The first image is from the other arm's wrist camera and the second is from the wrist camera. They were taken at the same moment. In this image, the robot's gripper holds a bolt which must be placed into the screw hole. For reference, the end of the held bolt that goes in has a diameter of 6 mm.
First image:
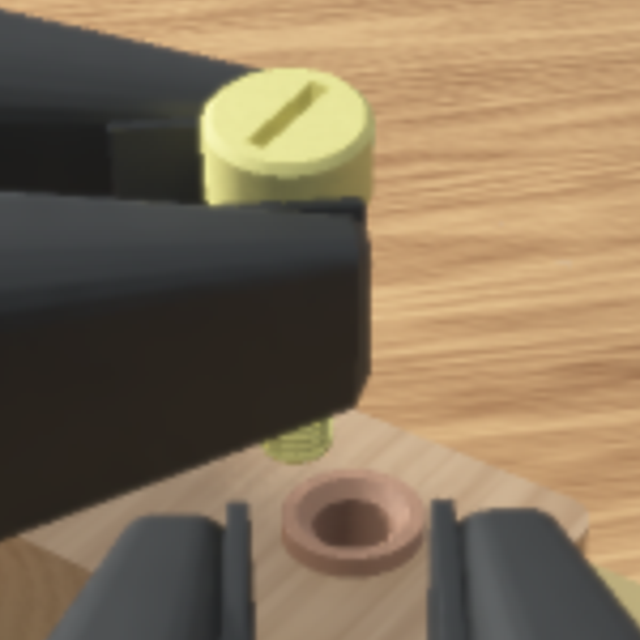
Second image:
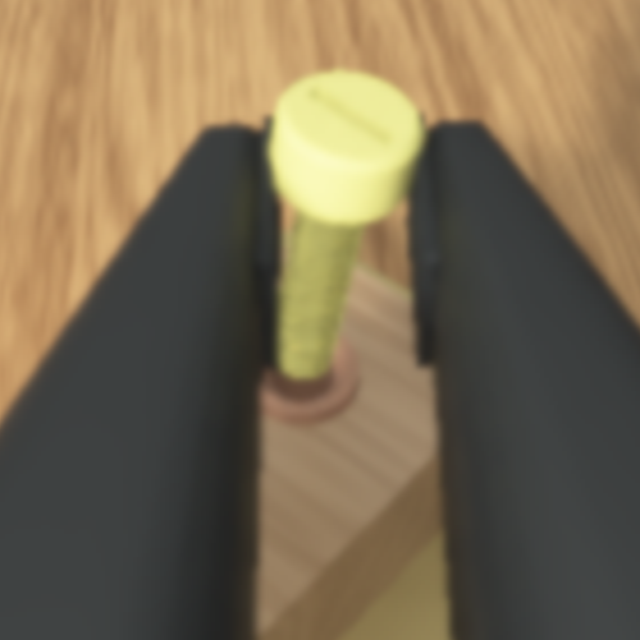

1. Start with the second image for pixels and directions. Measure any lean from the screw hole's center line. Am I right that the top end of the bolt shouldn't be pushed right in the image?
Yes
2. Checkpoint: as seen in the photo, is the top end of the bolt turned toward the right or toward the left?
right
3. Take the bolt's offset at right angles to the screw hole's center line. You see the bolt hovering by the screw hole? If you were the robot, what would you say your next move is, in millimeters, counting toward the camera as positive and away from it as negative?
-4.5 mm
